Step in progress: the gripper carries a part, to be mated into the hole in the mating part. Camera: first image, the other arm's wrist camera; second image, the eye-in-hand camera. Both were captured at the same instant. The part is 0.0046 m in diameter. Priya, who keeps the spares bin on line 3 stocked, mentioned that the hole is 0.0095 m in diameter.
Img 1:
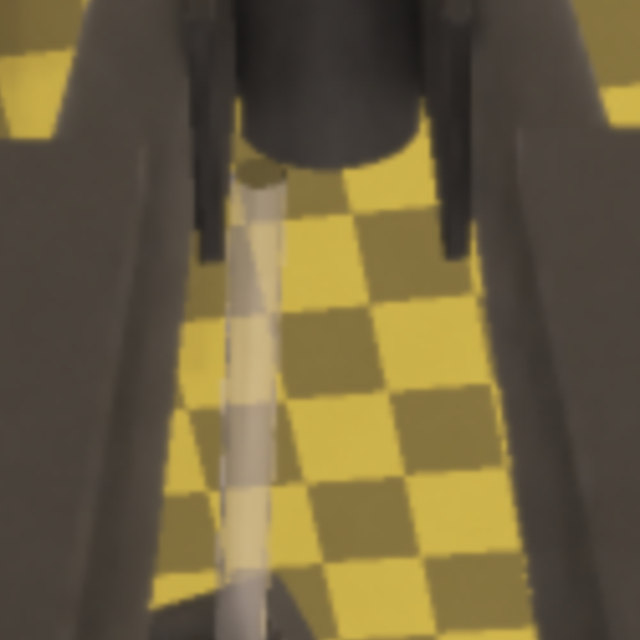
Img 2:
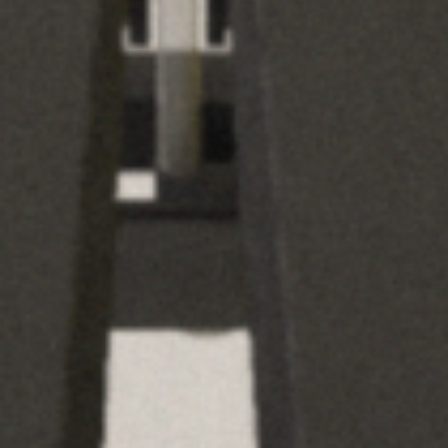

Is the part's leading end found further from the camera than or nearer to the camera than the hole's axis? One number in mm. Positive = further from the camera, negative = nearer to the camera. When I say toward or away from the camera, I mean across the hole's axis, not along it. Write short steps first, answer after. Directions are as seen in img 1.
Img 1: tip at [259, 173], hole at [329, 120]
Img 2: tip at [178, 160], hole at [214, 132]
Let g be the gap along the axis, d the offset away from img 1's camera, and s the offset to the right in img 1
s ≈ -5.9 mm
In img 1 it looks 4.3 mm out along the axis: 0.85 g - 0.53 d - 0.01 s = 4.3
In img 2 it looks -4.3 mm across the axis (right is positive): 1.0 d - 0.02 s = -4.3
Solving: g = 2.2 mm, d = -4.4 mm
Final answer: -4.4
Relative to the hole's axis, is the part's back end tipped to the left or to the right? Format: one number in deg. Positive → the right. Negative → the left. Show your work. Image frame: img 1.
Tip at [259, 173]
30 mm back along its center line: [247, 463]
If it were straight, that would be at [267, 459]
The difference has a component of 20.5 px to the left
At about 11.33 px/mm, that's 20.5 / 11.33 = 1.8 mm
Its back end leans asin(1.8 / 30) = 3° that way, so its tip points to the right
Final answer: -3
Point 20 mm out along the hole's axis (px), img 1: [331, 314]
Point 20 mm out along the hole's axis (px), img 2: [221, 36]
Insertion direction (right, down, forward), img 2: [-0.02, 0.71, 0.71]
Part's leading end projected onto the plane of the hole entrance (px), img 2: [178, 170]
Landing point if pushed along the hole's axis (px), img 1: [258, 150]
